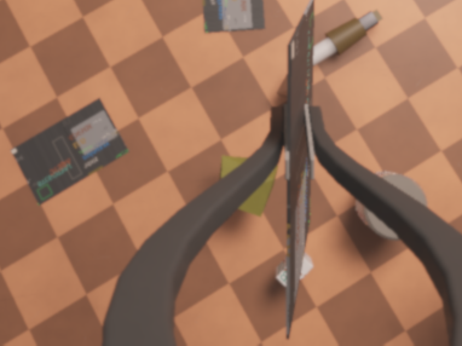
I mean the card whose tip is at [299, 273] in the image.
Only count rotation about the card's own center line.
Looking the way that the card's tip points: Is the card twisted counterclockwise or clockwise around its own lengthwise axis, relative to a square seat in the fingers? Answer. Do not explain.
Clockwise
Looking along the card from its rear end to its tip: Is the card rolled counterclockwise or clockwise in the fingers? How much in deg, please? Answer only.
Clockwise, 9°
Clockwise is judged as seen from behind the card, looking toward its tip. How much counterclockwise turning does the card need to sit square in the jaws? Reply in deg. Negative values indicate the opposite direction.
+9
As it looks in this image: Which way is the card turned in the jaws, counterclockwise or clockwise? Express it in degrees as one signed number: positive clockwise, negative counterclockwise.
+9
